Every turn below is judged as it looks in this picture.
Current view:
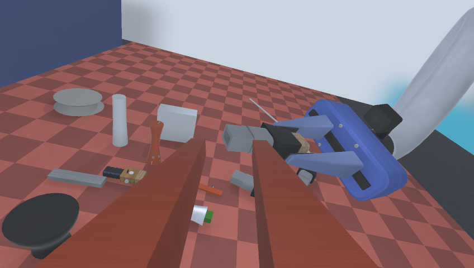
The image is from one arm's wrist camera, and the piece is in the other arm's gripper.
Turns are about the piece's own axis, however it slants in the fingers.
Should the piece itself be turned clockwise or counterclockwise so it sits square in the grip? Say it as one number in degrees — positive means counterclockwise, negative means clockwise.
-15
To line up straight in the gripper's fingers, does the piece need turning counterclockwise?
No
